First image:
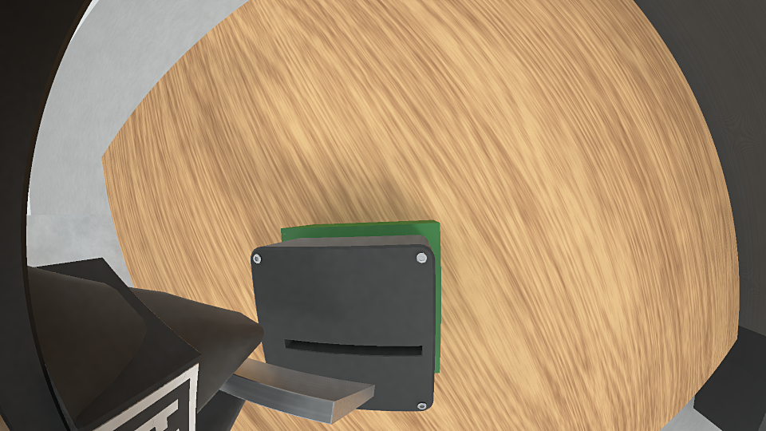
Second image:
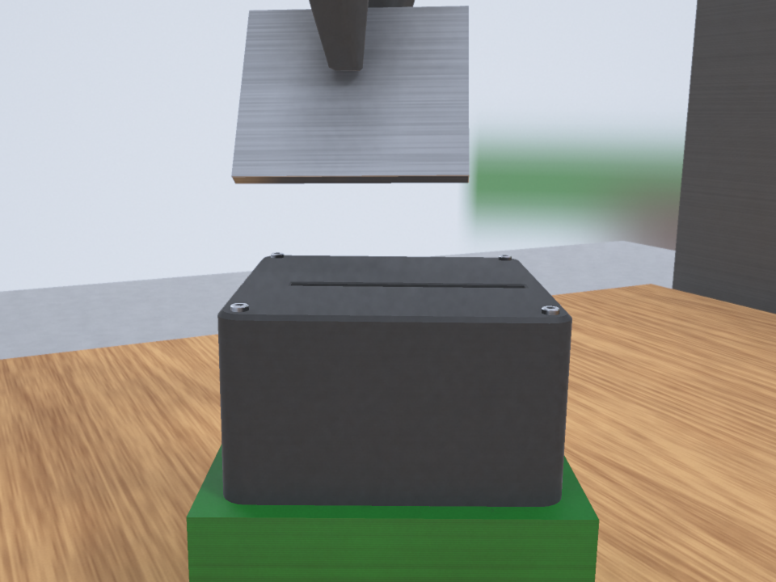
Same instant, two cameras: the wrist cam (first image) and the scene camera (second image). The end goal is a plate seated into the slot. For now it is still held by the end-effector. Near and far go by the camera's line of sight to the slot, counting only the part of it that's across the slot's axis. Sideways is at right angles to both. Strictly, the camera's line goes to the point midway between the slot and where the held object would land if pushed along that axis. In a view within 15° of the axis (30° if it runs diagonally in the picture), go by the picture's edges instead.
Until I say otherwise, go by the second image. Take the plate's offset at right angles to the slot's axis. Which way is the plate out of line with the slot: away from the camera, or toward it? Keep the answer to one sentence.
It is out of line away from the camera.
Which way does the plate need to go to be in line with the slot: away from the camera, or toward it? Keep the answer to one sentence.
It needs to go toward the camera.
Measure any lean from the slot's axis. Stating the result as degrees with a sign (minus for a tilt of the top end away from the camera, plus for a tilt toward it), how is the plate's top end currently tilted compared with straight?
-32°
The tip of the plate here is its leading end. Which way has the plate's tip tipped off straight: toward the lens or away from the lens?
Toward the lens, by 32°.
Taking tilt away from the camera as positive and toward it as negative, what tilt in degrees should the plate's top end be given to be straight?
-32°
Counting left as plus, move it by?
-16.5 mm
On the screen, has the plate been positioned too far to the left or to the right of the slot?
It has been positioned too far to the left.
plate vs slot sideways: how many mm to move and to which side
16.5 mm, right
